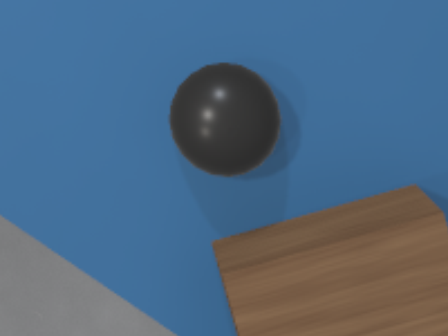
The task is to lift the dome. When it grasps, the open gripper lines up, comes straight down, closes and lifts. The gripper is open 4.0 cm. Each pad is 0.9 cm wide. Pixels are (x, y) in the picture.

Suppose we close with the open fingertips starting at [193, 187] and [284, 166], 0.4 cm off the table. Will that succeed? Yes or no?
No
